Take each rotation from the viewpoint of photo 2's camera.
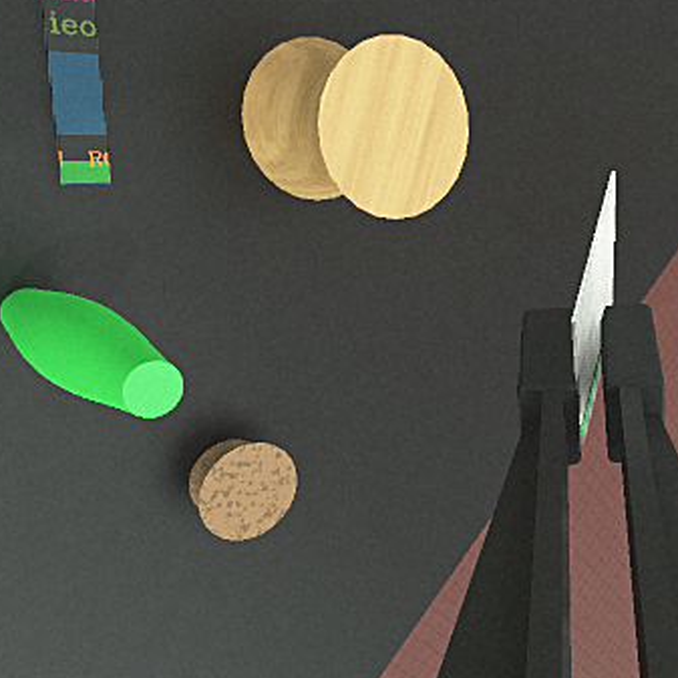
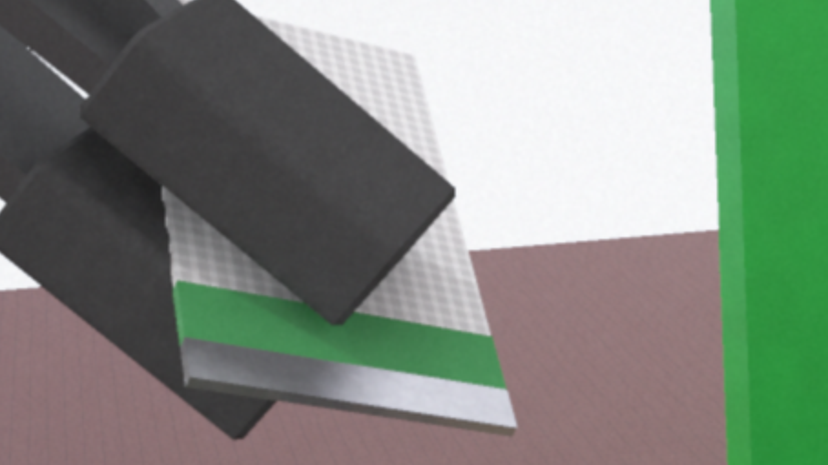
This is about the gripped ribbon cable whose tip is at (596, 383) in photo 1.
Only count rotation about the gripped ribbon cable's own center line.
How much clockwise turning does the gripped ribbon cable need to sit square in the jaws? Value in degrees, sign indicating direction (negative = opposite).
+15.6

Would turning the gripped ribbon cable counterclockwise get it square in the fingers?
no
